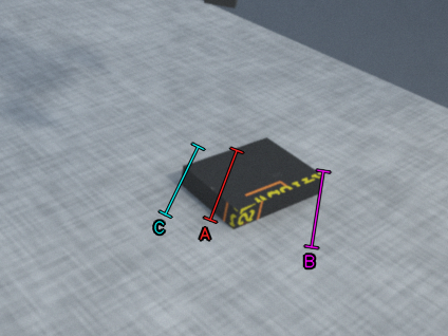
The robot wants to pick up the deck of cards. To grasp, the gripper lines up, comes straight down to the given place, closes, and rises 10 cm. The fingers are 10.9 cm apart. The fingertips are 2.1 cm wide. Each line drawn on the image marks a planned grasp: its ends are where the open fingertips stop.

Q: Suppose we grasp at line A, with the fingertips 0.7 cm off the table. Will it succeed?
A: No.
